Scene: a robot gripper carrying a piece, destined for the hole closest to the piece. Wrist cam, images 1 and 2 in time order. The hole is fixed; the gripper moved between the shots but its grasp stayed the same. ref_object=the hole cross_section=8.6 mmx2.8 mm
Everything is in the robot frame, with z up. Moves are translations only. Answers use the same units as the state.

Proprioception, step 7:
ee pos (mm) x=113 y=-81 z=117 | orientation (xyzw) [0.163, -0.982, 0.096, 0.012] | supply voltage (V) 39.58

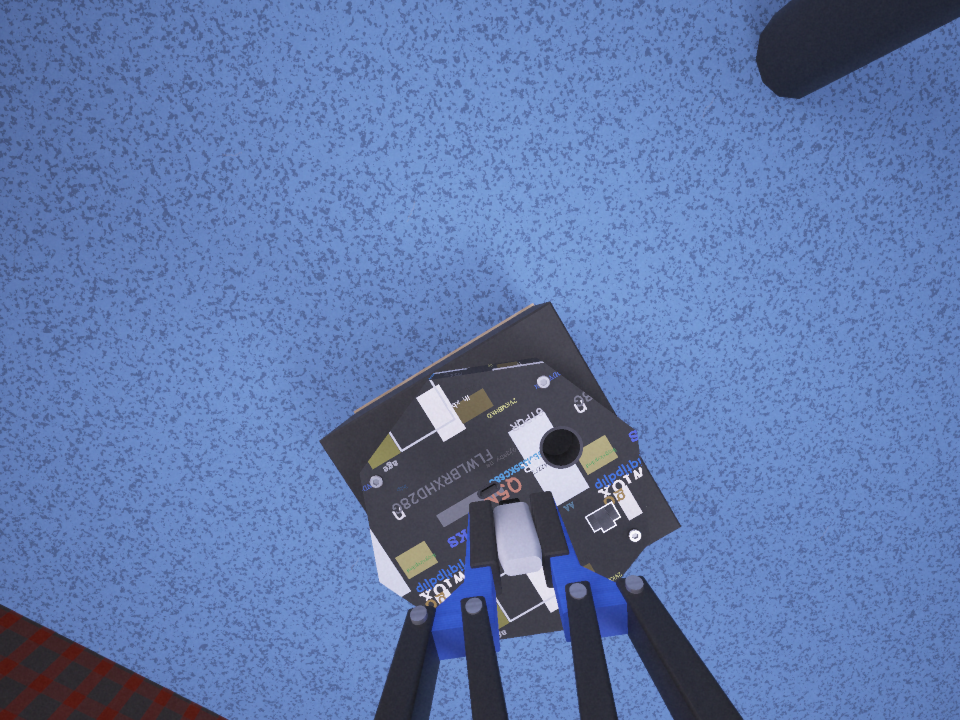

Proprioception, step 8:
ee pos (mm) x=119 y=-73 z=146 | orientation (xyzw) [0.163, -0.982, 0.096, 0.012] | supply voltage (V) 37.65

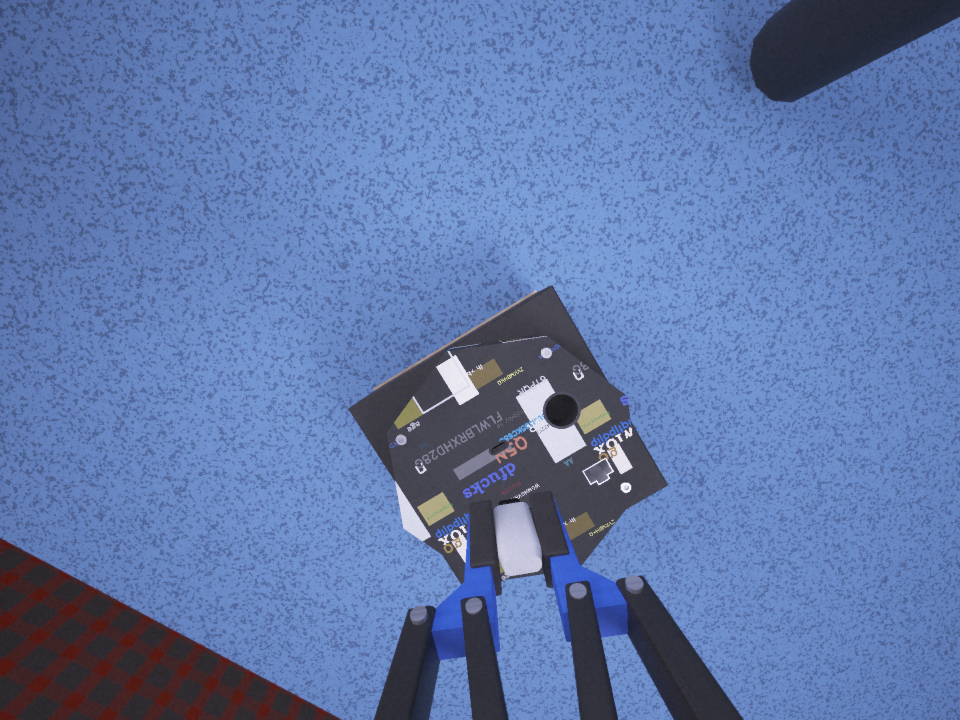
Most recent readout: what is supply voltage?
37.65 V
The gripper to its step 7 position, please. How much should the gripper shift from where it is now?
x=-6 y=-8 z=-29
